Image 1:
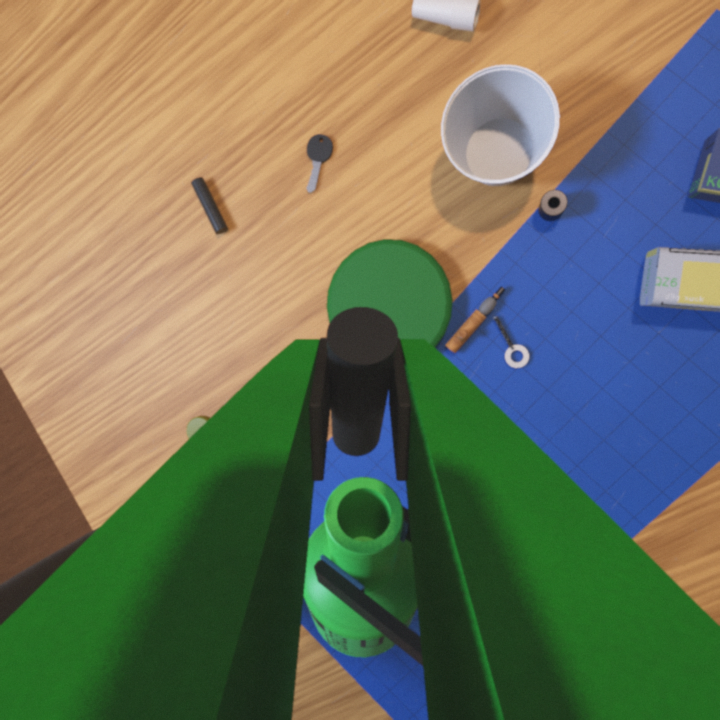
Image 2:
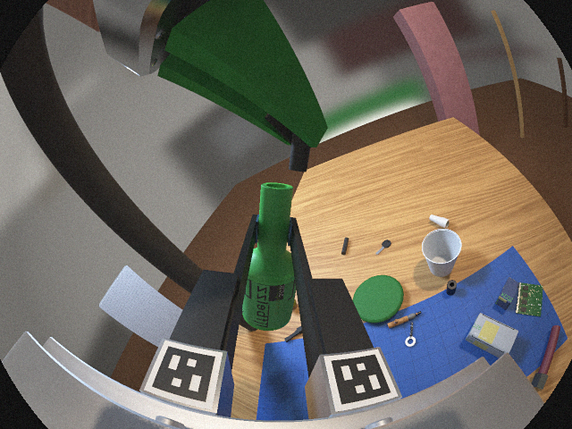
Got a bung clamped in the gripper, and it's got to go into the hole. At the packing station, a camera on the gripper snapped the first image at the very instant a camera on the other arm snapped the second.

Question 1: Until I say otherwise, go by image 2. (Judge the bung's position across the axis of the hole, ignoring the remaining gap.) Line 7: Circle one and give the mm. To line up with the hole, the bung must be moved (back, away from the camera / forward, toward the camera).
Forward, toward the camera, 13 mm
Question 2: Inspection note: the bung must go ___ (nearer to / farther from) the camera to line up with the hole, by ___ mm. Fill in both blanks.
Nearer to, 13 mm
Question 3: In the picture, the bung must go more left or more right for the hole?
More left
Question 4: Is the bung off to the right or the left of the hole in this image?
The right
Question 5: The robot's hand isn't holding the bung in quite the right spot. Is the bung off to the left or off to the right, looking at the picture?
It's off to the right.
